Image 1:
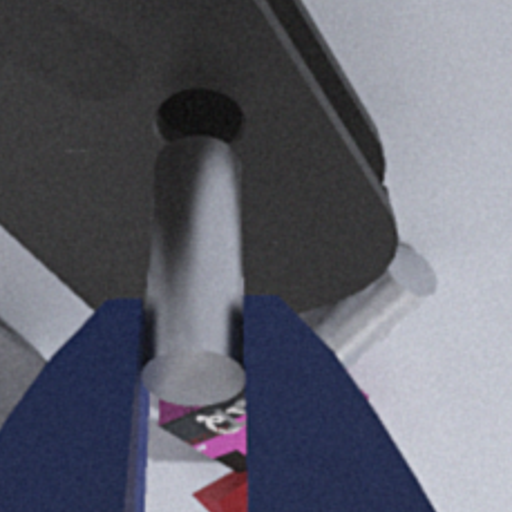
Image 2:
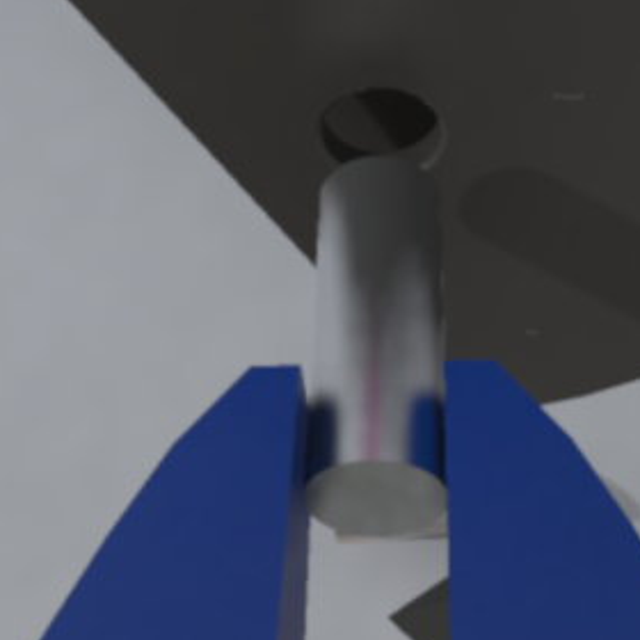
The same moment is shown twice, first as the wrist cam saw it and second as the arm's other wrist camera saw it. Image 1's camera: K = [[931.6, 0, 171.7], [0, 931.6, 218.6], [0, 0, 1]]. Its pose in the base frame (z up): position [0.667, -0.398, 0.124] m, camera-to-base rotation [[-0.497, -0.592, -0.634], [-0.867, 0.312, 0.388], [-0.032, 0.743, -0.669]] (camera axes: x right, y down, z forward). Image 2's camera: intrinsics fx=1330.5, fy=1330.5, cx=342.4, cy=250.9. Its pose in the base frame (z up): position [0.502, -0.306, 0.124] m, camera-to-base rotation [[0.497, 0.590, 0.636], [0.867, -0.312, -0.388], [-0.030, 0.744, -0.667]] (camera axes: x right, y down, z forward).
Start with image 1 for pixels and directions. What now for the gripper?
It's lined up and straight, so guide it straight in.
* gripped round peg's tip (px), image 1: [197, 167]
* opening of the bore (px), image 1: [198, 123]
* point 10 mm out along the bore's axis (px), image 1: [197, 171]
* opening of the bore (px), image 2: [380, 137]
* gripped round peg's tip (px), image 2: [380, 199]
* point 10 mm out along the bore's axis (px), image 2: [379, 205]
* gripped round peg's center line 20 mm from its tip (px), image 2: [378, 357]
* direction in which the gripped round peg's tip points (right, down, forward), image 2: [0.03, -0.74, 0.67]
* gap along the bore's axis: 9.1 mm
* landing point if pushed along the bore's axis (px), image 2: [381, 137]
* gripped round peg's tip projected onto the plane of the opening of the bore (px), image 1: [198, 123]
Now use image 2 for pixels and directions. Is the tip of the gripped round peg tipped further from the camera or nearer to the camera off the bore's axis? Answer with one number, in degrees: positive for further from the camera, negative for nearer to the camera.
0.1
